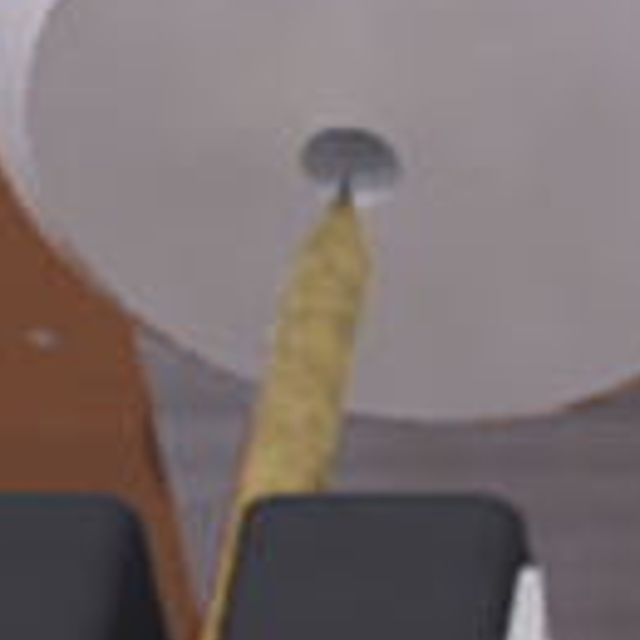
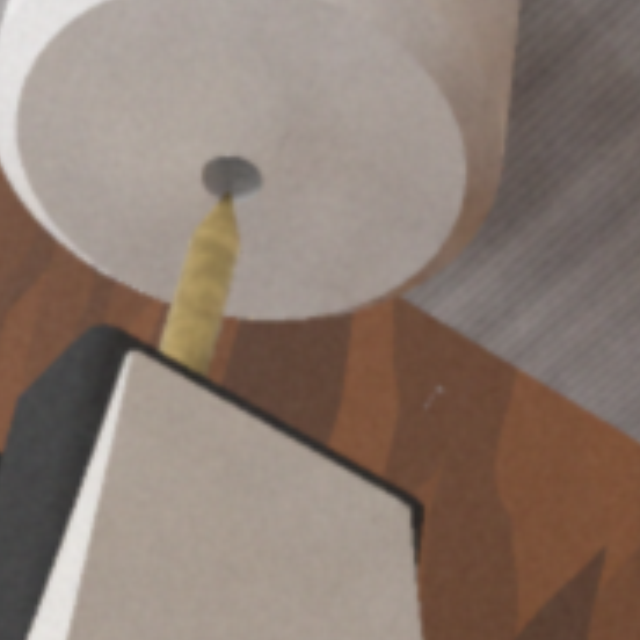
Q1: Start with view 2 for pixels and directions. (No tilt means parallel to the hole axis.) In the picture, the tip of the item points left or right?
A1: right
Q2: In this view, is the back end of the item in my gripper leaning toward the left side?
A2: Yes
